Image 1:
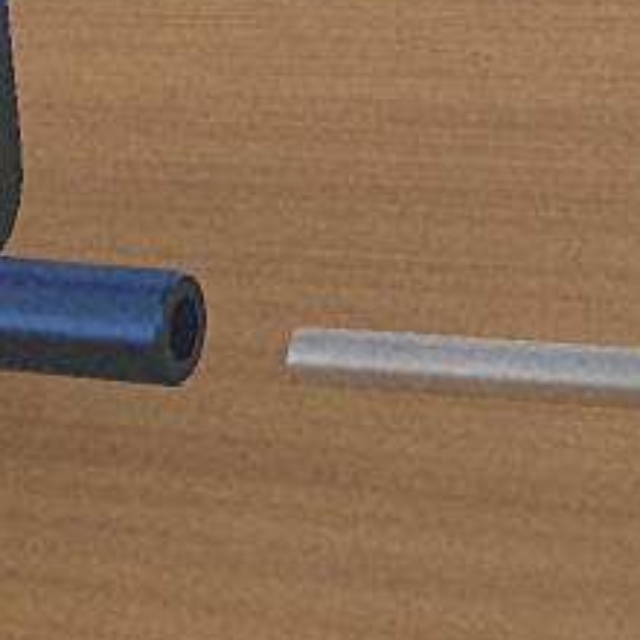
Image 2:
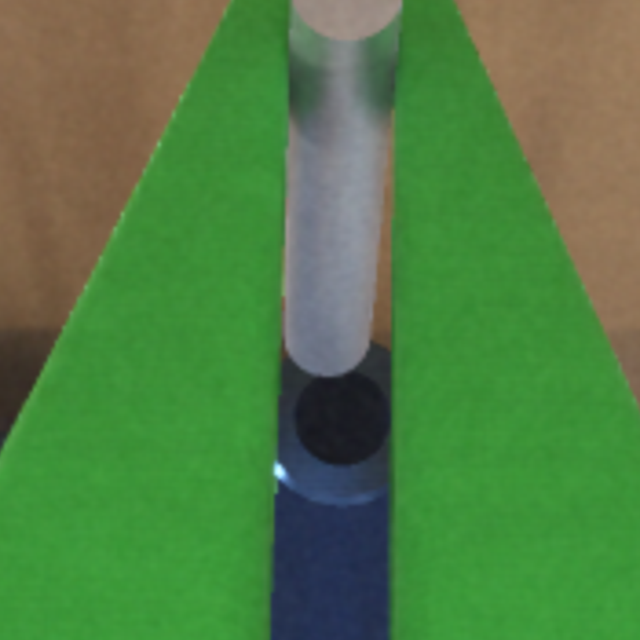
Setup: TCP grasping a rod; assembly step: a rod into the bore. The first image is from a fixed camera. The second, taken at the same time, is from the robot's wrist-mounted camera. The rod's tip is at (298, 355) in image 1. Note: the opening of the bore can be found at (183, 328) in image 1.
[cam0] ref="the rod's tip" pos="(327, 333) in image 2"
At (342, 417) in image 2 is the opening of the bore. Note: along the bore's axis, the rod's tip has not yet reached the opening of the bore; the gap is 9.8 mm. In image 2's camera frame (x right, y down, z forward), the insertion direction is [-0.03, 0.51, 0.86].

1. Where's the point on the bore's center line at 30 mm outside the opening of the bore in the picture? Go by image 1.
(534, 358)
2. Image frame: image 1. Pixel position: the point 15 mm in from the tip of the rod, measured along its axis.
(474, 368)
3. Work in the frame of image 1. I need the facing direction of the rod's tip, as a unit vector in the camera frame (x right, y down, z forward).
[-0.87, -0.10, 0.49]
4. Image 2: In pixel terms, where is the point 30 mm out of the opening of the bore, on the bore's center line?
(351, 246)
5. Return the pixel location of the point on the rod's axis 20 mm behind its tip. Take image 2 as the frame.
(333, 219)
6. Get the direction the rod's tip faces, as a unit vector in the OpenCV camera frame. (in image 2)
[-0.03, 0.49, 0.87]
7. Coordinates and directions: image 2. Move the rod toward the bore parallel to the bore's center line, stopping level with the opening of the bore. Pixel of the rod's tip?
(325, 385)
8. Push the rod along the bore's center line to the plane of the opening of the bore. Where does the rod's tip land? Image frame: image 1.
(190, 346)
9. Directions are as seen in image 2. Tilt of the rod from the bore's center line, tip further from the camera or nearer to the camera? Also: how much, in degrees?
1° further
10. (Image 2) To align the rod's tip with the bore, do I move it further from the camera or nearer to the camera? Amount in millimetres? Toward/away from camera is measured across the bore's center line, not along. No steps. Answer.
2 mm nearer
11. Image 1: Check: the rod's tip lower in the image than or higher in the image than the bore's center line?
Lower
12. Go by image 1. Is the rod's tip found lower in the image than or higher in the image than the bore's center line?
Lower
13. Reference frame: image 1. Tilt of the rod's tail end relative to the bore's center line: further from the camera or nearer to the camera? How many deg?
1° nearer
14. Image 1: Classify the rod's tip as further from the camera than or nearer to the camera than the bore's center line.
Further
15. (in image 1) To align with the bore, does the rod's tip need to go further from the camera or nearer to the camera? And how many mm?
2 mm nearer
